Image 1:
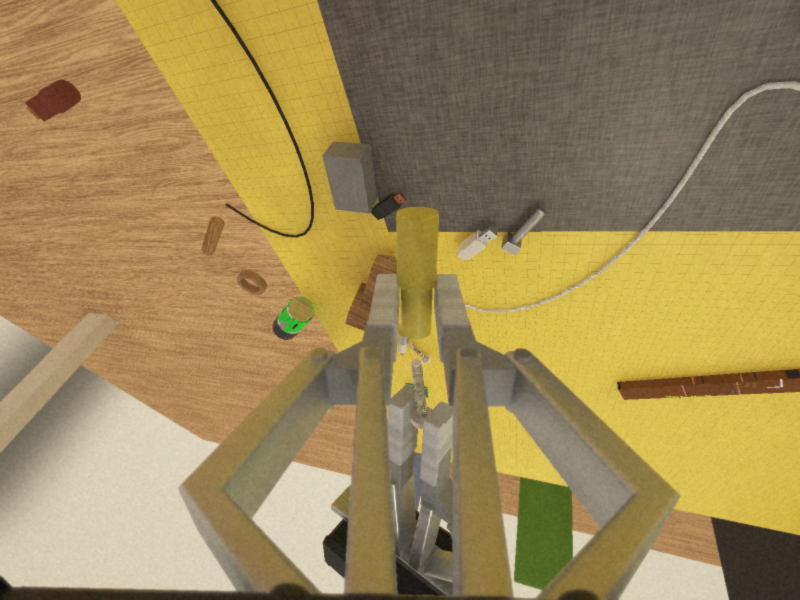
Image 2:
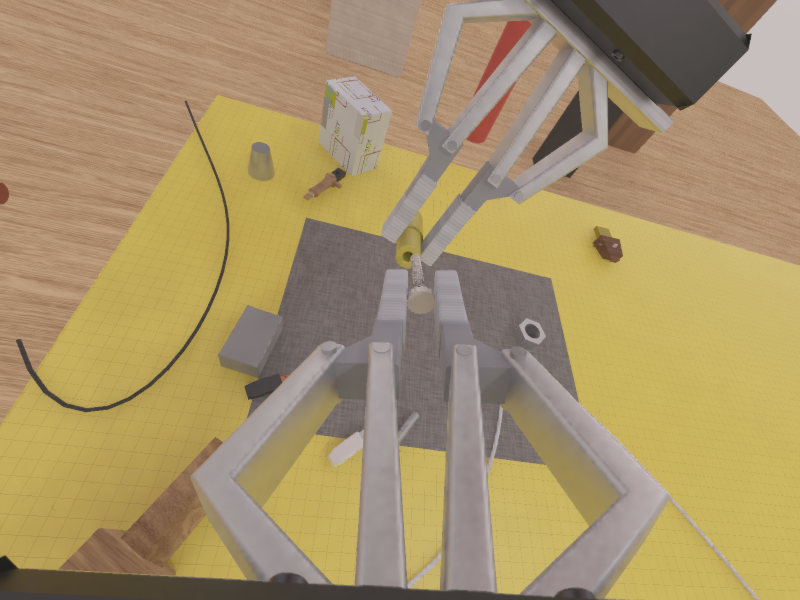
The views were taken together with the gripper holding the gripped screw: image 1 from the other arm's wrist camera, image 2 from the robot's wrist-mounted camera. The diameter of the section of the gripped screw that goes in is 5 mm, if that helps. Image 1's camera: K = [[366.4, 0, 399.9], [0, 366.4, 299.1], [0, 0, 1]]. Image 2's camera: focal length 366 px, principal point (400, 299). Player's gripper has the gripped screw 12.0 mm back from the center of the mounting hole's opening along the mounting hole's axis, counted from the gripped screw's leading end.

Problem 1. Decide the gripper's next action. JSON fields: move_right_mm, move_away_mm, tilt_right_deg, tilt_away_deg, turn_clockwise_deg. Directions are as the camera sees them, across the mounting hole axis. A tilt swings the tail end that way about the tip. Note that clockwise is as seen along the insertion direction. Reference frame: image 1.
{"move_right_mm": -0.1, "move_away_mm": 6.8, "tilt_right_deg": -6, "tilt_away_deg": 0, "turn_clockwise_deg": 0}
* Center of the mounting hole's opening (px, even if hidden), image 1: (416, 331)
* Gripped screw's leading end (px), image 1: (416, 362)
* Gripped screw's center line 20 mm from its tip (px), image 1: (420, 395)
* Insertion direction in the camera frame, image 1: [-0.01, -0.88, -0.48]
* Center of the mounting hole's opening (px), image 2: (408, 257)
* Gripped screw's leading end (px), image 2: (415, 258)
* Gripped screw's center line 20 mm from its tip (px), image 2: (418, 280)
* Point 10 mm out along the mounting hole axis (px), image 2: (407, 266)
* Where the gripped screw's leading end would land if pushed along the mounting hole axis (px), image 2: (415, 247)
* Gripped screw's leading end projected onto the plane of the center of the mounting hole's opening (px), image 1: (416, 340)
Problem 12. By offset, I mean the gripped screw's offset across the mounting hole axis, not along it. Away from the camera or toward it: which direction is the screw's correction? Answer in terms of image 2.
Away from the camera.
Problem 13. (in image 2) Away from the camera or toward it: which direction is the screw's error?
Toward the camera.
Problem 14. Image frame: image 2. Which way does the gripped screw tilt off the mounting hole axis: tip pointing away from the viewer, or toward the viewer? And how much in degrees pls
Toward, 3°
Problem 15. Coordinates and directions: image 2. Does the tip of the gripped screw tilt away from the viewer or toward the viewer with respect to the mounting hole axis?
Toward
